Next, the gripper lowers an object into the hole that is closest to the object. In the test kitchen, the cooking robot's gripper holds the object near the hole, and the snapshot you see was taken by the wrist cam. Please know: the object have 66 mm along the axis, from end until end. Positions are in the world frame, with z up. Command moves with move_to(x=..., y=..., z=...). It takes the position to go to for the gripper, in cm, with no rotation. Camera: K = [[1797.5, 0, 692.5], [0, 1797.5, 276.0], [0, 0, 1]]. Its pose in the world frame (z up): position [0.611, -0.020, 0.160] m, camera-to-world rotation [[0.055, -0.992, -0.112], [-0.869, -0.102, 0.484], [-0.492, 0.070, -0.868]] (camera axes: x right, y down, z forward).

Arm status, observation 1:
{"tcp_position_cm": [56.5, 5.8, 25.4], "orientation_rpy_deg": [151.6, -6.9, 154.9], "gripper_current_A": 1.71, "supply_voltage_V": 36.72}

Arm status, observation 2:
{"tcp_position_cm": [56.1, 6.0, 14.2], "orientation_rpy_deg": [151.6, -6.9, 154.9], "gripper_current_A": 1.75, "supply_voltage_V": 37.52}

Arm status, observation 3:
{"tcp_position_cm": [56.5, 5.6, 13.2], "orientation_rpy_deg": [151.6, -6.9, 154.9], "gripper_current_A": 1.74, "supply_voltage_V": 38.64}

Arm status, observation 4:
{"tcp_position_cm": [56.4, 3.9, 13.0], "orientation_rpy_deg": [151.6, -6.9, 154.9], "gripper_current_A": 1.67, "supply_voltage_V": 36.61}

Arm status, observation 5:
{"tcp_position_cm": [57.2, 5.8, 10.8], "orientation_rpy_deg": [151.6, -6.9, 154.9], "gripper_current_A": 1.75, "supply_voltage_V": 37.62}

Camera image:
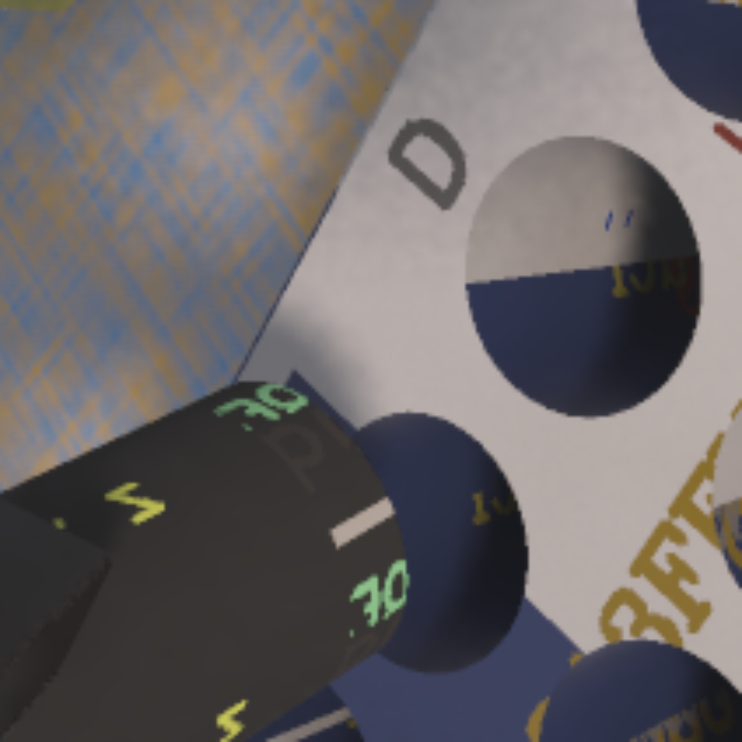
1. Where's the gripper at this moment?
[57.2, 5.8, 10.8]
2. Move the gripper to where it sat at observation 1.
move_to(x=56.5, y=5.8, z=25.4)
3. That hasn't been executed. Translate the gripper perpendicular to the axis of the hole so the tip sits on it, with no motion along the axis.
move_to(x=56.6, y=6.3, z=10.8)
